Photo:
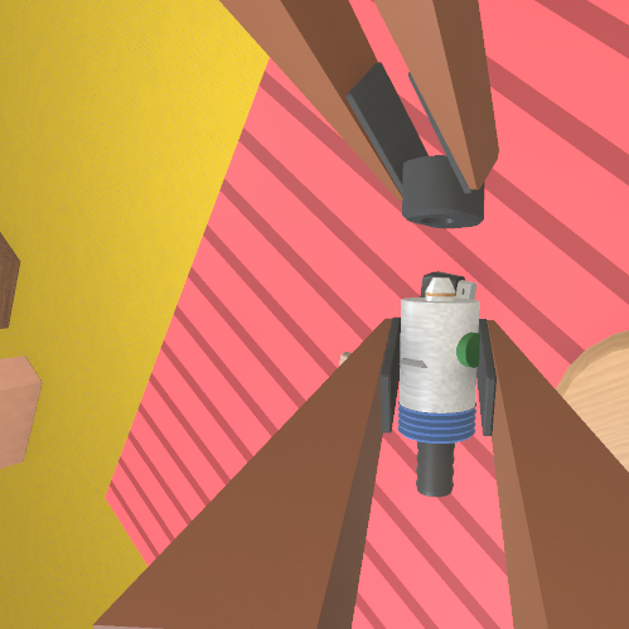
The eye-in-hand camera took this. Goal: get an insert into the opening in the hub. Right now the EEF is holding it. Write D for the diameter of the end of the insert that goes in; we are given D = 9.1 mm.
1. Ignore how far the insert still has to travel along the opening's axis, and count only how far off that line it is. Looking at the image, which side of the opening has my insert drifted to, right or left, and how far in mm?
Right, 1.5 mm
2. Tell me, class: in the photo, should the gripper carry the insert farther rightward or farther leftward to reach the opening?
It should carry it farther leftward.
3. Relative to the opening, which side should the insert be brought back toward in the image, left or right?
Left
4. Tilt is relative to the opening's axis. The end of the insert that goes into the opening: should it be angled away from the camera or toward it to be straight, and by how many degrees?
Away from the camera, 6°
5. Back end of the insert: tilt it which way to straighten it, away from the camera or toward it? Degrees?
Toward the camera, 6°
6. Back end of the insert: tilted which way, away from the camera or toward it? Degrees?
Away from the camera, 6°
